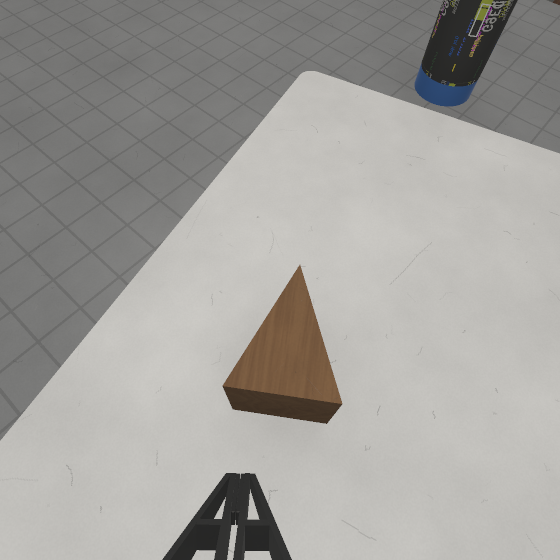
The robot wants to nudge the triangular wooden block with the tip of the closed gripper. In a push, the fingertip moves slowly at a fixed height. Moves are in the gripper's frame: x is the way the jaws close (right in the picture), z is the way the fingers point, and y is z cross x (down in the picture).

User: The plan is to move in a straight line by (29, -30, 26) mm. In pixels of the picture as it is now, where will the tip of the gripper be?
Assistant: (325, 362)

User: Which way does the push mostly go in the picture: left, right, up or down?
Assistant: up

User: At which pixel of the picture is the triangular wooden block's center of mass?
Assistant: (286, 363)

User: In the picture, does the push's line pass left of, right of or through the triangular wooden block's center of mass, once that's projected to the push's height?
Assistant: Right of it

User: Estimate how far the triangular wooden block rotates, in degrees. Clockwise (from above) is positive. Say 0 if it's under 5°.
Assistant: -32

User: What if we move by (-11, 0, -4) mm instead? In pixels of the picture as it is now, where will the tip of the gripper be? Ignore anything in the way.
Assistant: (204, 486)

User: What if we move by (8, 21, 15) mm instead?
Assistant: (264, 500)

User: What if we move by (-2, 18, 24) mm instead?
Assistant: (240, 475)
